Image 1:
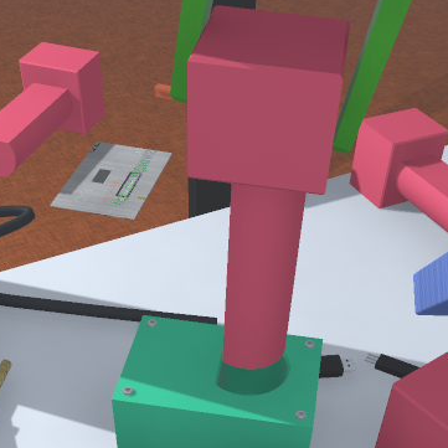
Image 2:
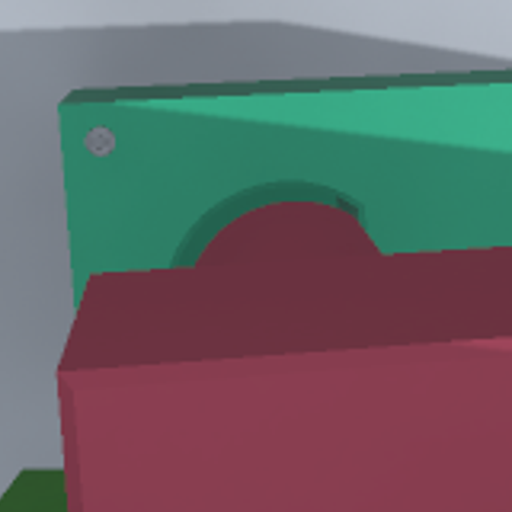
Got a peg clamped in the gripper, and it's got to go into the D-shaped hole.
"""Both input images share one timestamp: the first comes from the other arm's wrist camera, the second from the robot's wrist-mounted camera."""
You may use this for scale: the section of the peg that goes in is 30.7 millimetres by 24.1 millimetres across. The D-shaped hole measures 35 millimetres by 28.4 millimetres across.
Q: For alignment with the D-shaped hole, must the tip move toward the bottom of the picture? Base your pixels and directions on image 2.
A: yes
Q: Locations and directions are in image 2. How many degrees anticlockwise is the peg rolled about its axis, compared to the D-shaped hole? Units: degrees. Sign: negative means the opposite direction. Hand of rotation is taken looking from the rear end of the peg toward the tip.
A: 0
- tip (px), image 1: [248, 343]
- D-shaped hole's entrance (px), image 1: [247, 364]
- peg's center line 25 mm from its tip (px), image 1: [252, 294]
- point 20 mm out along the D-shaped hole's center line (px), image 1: [249, 328]
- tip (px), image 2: [296, 309]
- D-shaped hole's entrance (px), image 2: [289, 304]
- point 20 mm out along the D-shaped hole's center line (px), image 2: [300, 333]
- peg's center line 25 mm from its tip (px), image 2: [310, 350]
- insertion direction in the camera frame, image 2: [-0.19, -0.17, 0.97]
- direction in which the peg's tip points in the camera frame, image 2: [-0.19, -0.17, 0.97]
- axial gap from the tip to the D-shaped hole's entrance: 13.6 mm
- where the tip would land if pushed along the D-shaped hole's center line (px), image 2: [289, 291]
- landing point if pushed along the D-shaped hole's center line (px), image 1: [246, 368]
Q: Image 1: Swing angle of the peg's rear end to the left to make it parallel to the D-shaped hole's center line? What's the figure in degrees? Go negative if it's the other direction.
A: 0
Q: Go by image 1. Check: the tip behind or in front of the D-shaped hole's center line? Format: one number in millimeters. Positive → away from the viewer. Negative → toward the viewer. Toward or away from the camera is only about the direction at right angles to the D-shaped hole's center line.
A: -2.0
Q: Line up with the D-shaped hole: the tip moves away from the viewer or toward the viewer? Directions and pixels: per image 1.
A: away
